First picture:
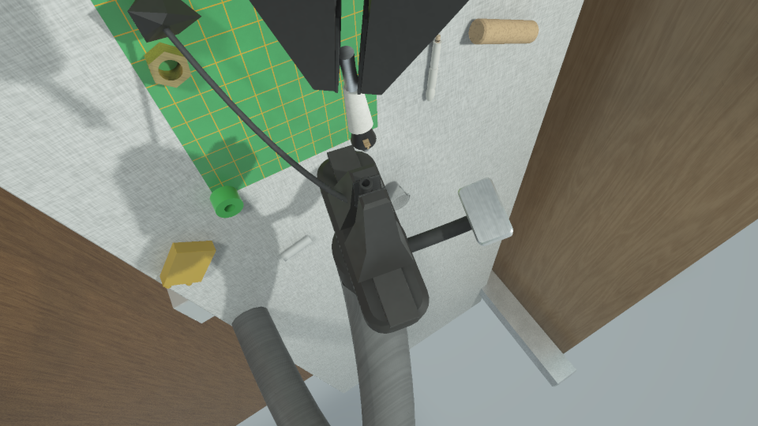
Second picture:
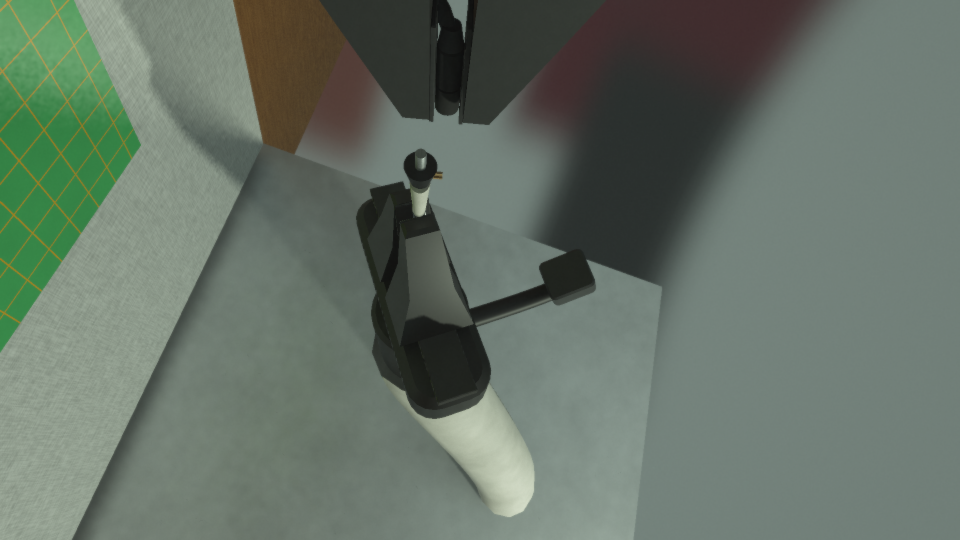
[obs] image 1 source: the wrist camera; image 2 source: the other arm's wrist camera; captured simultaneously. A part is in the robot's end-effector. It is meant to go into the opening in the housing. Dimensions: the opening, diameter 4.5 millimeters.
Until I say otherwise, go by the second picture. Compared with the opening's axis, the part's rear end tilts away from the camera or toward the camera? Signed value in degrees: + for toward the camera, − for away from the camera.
-5
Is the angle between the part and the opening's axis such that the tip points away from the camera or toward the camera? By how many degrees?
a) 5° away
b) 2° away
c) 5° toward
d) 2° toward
c
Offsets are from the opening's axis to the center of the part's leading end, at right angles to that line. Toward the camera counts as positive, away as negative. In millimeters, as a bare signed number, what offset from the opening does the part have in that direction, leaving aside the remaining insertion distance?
2.6
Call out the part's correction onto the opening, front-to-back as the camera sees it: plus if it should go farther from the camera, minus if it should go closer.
+2.6 mm
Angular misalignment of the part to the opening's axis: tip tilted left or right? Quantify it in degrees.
1° right
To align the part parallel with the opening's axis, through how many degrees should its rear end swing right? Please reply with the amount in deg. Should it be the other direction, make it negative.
+1
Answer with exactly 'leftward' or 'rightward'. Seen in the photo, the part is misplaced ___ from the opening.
leftward
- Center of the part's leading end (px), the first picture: (365, 148)
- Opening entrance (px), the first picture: (365, 182)
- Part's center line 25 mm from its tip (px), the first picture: (359, 117)
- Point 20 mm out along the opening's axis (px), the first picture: (365, 164)
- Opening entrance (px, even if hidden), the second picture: (446, 106)
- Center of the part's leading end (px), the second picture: (420, 153)
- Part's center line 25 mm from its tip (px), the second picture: (419, 187)
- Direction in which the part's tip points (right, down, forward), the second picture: [0.13, -0.29, -0.95]
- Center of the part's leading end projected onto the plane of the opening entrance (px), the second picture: (420, 112)
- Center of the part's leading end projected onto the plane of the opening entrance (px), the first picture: (366, 168)
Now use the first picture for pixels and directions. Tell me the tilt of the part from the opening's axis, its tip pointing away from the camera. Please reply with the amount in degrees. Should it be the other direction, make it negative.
0
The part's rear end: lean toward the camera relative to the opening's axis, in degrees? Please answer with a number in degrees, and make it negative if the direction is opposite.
0
